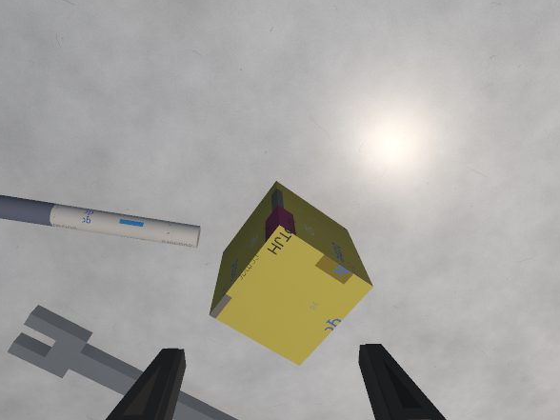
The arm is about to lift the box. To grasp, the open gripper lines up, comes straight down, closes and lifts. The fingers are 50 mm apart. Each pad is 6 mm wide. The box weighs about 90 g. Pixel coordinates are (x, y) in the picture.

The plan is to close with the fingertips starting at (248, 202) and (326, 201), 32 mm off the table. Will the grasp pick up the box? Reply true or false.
false
